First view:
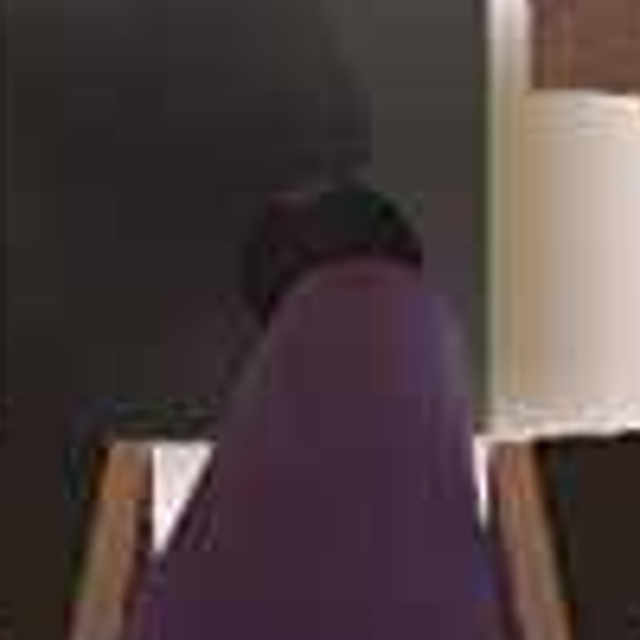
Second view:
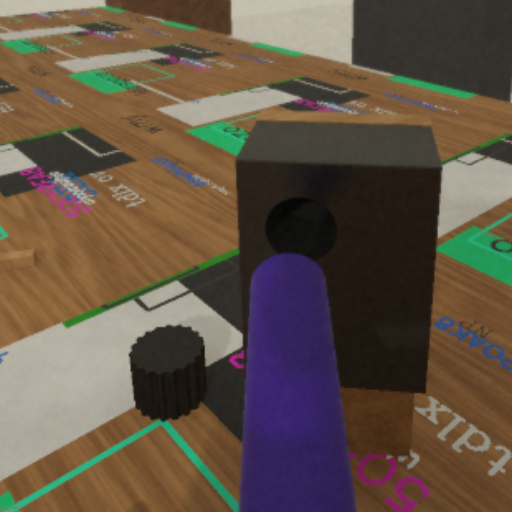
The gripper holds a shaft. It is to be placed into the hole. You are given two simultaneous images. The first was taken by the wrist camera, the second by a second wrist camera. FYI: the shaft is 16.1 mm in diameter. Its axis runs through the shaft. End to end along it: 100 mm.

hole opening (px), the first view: [331, 270]
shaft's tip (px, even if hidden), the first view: [363, 341]
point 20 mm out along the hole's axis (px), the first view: [356, 308]
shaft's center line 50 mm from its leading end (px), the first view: [340, 490]
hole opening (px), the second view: [300, 230]
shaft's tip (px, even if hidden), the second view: [288, 279]
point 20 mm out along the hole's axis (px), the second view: [291, 273]
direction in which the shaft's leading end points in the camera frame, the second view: [-0.05, -0.35, 0.94]
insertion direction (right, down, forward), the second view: [0.10, -0.31, 0.94]
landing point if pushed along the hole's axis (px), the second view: [300, 223]
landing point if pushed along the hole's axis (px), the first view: [331, 288]
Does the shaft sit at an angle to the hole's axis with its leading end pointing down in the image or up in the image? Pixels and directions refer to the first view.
down
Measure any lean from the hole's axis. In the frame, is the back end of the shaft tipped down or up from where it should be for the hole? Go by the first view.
up
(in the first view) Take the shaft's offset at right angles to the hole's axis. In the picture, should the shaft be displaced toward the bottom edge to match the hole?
No
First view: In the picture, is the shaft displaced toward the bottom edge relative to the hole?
Yes
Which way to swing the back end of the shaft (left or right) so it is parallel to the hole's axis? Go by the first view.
right
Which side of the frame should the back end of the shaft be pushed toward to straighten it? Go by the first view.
Right
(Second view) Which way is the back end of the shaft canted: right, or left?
It's canted right.
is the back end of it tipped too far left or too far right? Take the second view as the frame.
right
